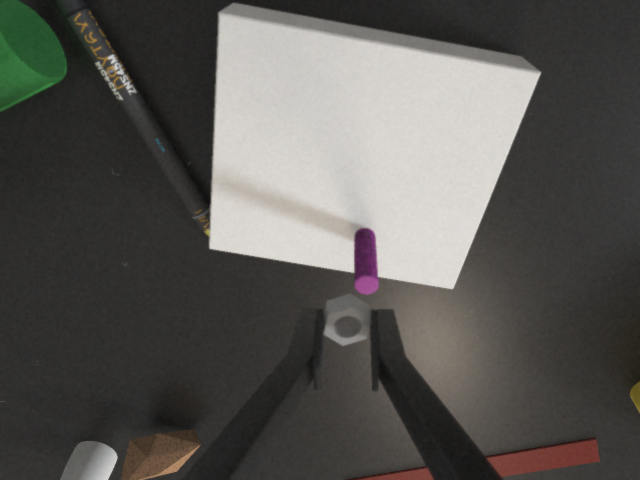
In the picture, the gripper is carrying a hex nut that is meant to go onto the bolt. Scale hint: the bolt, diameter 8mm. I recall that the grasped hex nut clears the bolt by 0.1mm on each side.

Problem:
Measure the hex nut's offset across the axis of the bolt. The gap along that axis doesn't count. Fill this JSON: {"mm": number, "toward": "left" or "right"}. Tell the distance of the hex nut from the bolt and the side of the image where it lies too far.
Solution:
{"mm": 6.5, "toward": "left"}

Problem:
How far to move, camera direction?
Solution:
1.5 mm toward the camera.

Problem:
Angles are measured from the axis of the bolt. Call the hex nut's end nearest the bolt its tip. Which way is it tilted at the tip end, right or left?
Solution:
left

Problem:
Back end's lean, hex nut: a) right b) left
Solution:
a

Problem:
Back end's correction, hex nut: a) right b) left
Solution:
b
